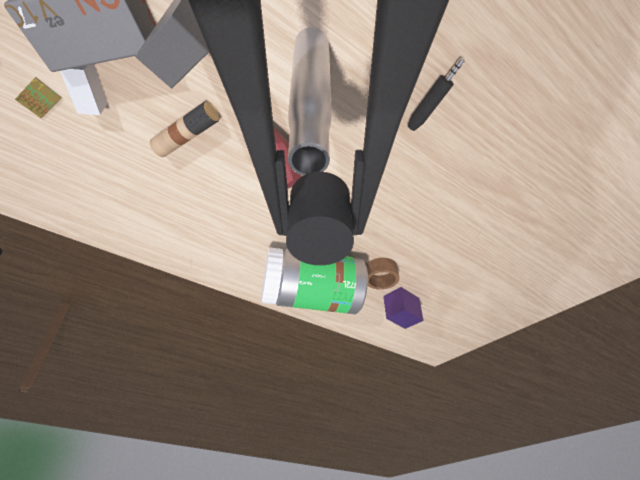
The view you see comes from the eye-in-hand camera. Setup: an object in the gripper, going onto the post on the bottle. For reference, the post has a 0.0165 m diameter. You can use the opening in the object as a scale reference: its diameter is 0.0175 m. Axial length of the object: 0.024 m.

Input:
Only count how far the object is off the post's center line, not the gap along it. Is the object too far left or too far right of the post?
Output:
right
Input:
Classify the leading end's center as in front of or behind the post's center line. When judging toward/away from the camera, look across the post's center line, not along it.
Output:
behind
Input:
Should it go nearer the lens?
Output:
Yes
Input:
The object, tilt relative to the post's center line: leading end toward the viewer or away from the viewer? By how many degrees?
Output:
away, 5.5°
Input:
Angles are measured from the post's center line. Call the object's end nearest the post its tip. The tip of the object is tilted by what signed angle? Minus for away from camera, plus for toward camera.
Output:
-5.5°
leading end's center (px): (320, 196)
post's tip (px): (308, 160)
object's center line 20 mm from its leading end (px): (319, 233)
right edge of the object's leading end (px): (349, 196)
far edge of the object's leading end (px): (319, 218)
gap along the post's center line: 19.1 mm
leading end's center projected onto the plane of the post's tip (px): (319, 163)
